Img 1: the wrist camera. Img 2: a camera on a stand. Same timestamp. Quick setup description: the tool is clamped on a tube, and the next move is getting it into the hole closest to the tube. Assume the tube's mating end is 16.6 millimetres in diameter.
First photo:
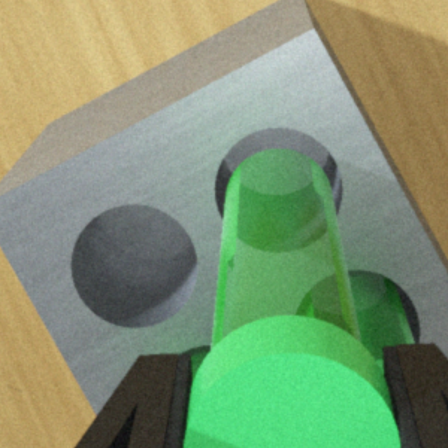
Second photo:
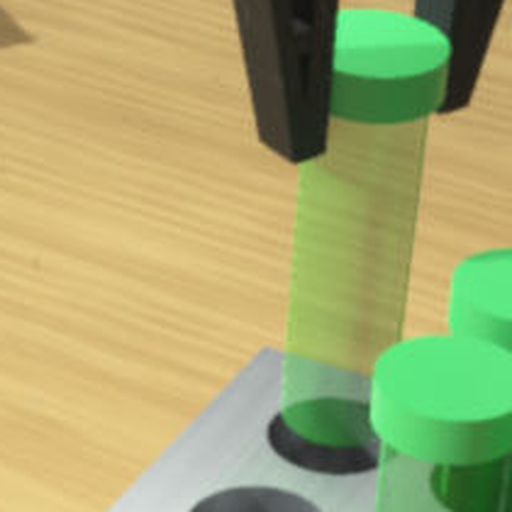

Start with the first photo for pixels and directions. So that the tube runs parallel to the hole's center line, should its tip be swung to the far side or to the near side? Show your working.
If it were straight, the tube would be seen about 20° from end-on
It's seen about 22° from end-on
Its back end leans 22 - 20 = 2° to the far side, so its tip points to the near side
Answer: Far side
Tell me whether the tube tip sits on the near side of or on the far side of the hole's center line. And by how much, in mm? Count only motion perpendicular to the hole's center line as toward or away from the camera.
0.0 mm
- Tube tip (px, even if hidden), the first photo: [279, 197]
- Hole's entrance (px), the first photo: [278, 190]
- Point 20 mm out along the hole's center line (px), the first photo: [281, 239]
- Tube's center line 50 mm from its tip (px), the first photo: [288, 387]
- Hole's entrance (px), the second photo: [334, 435]
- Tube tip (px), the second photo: [336, 417]
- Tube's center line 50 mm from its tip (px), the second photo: [366, 114]
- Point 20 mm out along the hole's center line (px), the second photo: [342, 320]
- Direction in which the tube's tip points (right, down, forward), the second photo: [-0.07, 0.78, 0.62]
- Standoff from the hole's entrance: 3.3 mm
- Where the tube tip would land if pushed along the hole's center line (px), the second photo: [334, 435]
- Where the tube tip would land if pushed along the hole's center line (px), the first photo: [278, 190]
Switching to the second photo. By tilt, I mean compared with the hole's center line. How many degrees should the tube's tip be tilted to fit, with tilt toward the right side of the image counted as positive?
2°
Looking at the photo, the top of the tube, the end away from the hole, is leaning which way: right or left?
right
